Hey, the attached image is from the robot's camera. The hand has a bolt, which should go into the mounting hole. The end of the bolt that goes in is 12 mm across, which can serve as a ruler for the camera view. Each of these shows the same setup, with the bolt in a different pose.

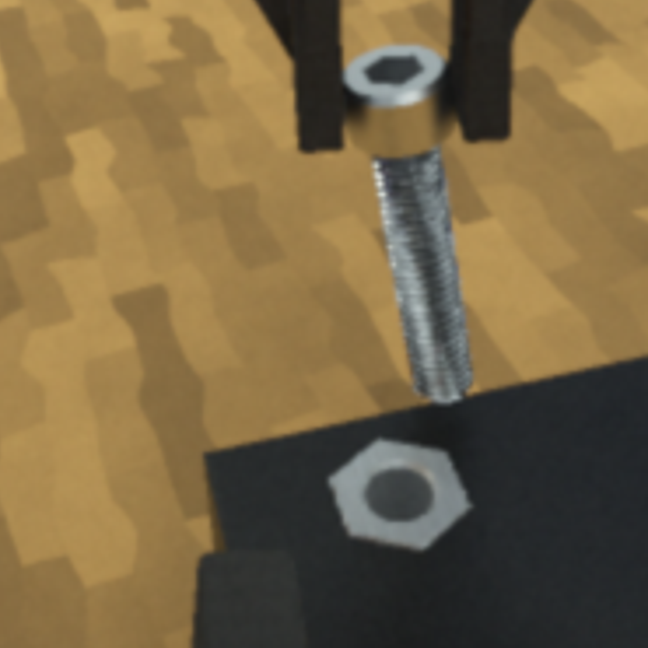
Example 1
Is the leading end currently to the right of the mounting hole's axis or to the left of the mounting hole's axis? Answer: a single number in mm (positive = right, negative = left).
7.9
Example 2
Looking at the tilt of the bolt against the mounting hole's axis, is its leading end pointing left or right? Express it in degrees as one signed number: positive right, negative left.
7
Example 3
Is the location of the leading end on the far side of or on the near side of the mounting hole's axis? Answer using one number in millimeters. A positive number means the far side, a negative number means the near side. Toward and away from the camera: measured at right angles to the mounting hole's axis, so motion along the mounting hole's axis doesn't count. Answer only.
21.6
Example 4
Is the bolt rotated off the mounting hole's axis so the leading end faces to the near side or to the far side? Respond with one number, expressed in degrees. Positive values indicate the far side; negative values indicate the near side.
0
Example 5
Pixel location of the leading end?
(442, 381)
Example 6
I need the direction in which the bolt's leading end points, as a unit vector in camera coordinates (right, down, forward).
[0.17, 0.87, 0.46]

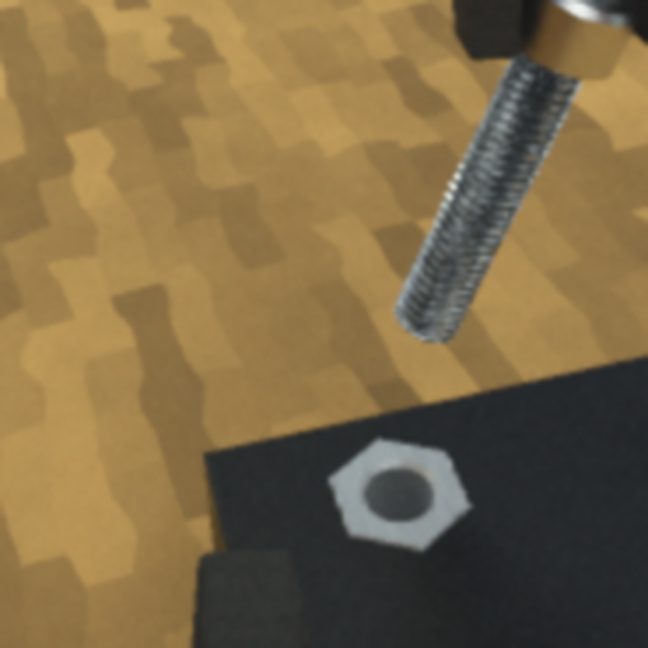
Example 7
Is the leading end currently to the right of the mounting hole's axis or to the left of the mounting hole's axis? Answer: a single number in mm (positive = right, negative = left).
4.6
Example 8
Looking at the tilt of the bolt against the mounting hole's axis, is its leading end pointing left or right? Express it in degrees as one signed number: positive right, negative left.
-21
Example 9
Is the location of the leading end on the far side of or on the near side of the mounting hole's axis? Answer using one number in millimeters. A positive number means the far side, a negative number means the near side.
13.7
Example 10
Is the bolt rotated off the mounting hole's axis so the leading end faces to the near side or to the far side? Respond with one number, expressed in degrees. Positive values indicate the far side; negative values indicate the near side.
-3
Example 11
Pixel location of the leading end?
(424, 321)
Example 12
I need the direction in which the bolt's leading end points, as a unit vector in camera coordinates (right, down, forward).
[-0.32, 0.84, 0.43]

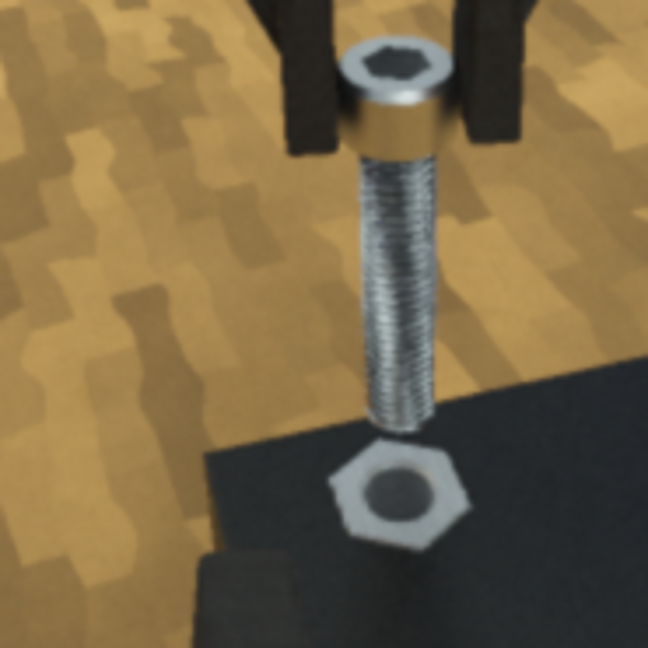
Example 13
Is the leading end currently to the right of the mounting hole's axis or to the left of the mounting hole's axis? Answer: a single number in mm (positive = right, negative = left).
0.4
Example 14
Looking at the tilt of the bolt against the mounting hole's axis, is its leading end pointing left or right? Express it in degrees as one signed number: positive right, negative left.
0
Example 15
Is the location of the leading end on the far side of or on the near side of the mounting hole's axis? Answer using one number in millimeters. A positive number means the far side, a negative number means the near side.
2.2
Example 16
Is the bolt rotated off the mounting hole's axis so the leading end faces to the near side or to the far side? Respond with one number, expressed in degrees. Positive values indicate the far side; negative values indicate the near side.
0
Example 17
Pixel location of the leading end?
(399, 408)
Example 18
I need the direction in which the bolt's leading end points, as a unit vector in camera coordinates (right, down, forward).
[0.04, 0.88, 0.47]

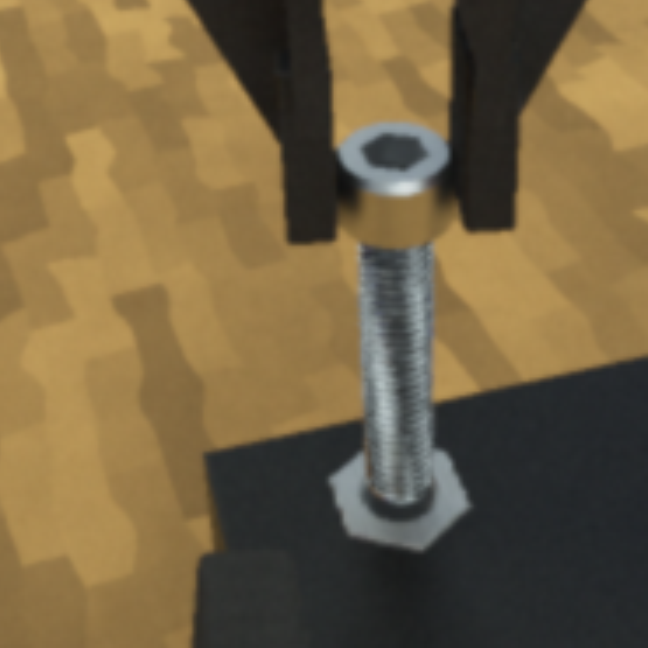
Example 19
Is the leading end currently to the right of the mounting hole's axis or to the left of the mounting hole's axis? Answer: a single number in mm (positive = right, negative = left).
0.0
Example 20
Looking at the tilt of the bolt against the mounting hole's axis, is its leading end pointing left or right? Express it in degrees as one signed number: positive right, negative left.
0
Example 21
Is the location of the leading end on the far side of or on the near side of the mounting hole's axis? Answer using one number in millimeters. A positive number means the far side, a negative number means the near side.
0.0
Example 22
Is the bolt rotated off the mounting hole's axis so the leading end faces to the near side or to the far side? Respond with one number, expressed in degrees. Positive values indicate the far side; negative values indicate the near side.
0
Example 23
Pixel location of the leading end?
(398, 478)
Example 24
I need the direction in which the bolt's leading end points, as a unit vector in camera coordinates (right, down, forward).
[0.05, 0.88, 0.47]

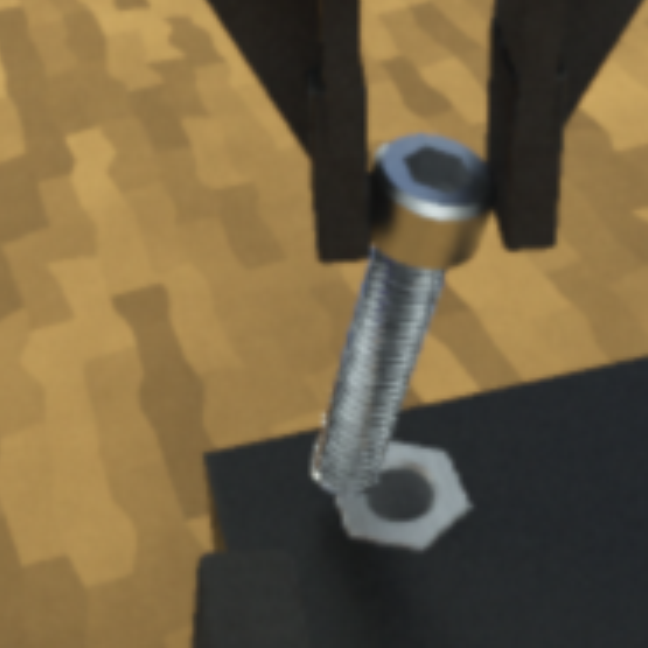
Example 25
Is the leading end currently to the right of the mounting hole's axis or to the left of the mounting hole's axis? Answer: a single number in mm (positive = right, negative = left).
-9.5
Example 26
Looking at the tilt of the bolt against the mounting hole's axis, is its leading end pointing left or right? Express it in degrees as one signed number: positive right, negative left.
-13
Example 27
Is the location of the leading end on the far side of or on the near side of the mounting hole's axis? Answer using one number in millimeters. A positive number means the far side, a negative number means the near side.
-0.9
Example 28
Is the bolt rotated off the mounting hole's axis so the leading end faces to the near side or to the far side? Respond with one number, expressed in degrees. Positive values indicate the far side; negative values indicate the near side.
5
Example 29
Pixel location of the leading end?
(343, 470)
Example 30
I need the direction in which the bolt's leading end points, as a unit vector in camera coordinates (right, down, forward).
[-0.18, 0.82, 0.54]

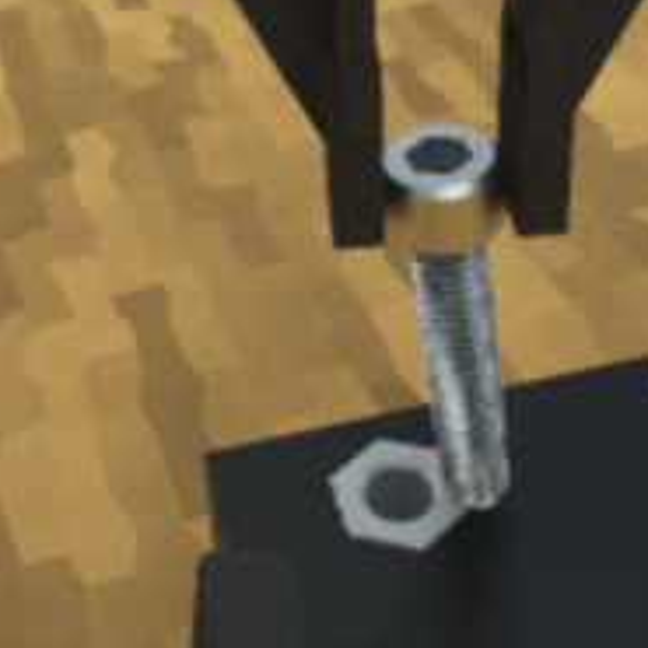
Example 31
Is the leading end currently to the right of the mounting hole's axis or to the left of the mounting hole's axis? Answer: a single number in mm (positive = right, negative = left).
13.3
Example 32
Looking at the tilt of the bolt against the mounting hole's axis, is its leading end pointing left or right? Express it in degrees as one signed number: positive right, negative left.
6
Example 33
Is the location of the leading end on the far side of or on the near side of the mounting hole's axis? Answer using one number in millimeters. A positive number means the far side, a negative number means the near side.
-1.6
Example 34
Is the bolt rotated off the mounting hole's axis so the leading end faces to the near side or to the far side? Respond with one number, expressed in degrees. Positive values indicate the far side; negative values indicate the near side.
1
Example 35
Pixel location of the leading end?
(476, 482)
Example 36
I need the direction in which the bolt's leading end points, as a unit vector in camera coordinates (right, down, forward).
[0.14, 0.87, 0.47]

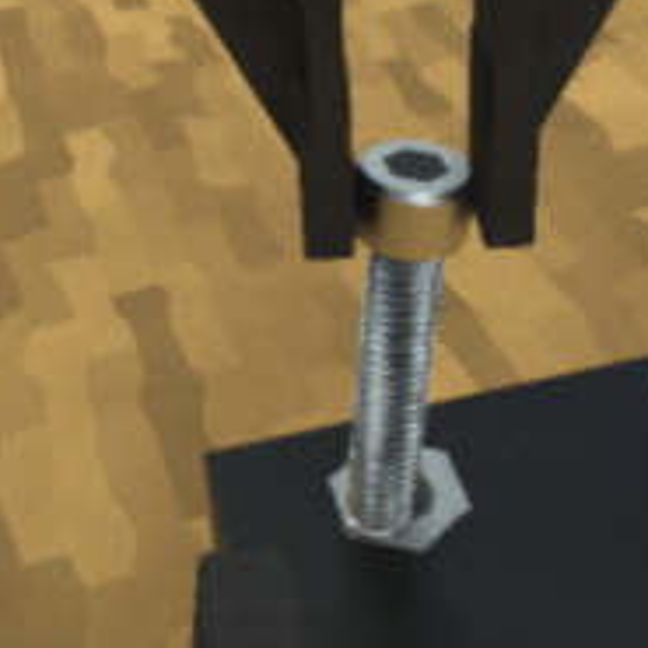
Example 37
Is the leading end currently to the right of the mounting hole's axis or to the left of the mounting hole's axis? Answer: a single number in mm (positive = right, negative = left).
-3.6
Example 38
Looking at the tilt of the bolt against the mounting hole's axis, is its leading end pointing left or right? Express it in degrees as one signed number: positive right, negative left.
-6
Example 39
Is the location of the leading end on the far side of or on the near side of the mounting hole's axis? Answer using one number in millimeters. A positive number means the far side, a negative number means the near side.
-5.9
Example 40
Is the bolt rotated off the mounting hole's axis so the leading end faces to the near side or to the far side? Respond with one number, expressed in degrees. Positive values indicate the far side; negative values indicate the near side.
-5
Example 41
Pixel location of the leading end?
(378, 513)
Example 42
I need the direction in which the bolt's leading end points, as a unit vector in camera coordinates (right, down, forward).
[-0.06, 0.92, 0.39]

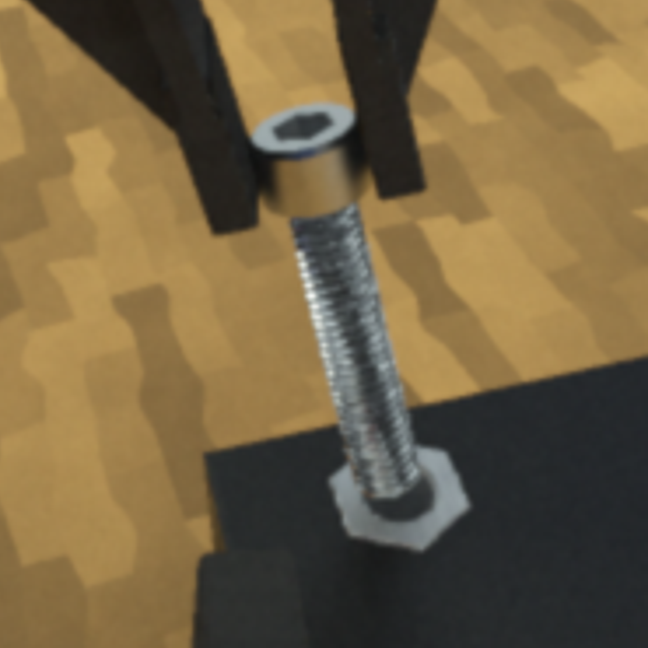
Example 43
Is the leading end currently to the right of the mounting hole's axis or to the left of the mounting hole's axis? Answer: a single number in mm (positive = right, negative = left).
-2.0
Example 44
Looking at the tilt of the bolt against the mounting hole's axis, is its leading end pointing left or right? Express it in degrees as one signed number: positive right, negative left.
10
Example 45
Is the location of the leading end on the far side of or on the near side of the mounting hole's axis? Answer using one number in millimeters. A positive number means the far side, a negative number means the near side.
-0.5
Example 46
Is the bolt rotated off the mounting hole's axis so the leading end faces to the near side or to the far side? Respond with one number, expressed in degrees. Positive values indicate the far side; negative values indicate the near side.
-8
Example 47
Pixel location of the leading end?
(387, 477)
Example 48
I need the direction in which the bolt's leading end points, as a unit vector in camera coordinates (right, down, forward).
[0.22, 0.92, 0.33]
